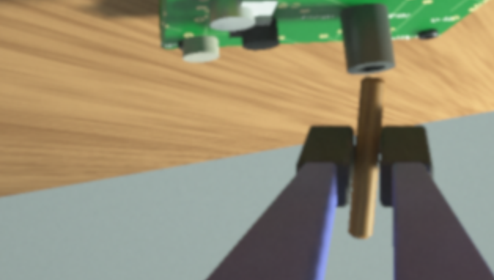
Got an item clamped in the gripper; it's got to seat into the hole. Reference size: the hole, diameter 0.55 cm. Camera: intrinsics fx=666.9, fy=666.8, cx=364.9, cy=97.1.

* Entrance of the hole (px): (371, 68)
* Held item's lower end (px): (373, 77)
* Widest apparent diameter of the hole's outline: 29 px
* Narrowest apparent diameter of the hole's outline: 6 px
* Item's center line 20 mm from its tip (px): (364, 180)
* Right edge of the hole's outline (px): (385, 66)
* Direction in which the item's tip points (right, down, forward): [0.08, -0.99, -0.12]
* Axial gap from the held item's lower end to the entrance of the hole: 1.7 mm
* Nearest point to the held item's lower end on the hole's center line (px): (372, 77)
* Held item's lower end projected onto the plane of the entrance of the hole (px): (372, 68)
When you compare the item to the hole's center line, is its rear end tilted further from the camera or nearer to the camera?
Further
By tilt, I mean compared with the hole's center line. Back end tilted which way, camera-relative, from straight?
Away from the camera.
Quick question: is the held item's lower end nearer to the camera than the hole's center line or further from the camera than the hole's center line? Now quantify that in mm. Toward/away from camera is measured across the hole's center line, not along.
0.2 mm further
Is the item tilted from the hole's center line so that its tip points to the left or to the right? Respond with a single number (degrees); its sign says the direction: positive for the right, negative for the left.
+13
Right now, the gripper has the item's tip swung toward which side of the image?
Right
